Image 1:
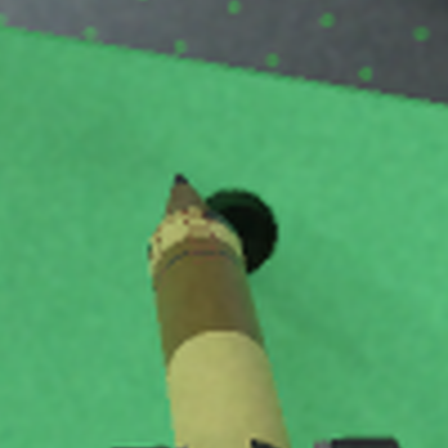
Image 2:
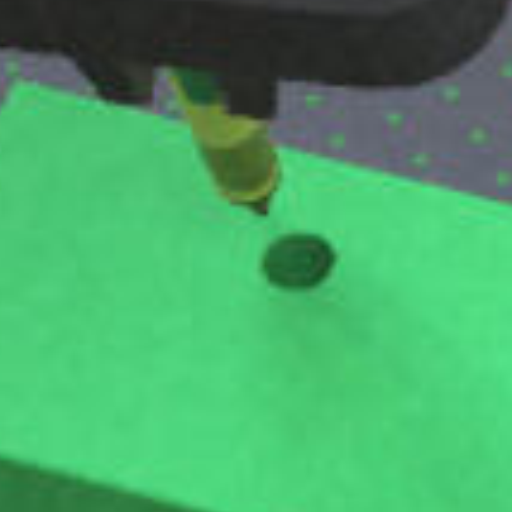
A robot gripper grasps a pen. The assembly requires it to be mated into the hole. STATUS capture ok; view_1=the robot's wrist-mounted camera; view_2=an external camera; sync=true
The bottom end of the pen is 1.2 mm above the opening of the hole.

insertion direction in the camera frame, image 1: [0.16, -0.06, 0.99]
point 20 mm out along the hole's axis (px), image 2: (273, 147)
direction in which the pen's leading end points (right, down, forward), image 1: [0.03, -0.45, 0.89]

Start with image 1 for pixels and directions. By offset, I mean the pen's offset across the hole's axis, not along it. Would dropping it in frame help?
Yes

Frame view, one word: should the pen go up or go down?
down
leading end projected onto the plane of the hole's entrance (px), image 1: (179, 177)
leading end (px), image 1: (179, 177)
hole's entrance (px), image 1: (232, 233)
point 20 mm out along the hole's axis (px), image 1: (228, 227)
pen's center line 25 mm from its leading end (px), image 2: (240, 155)

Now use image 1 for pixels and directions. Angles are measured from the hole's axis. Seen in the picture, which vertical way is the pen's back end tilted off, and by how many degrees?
Down, 24°

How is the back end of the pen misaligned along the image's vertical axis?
Tilted down
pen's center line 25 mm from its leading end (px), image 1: (200, 284)

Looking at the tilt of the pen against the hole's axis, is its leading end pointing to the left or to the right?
left

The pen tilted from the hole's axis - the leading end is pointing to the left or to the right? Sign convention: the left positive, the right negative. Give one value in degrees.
6
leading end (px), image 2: (264, 214)
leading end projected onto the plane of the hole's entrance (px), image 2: (265, 221)
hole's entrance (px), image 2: (298, 260)

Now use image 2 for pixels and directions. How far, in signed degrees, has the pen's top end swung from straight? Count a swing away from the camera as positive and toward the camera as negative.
-24°

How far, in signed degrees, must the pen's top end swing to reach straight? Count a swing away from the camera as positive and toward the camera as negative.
+24°
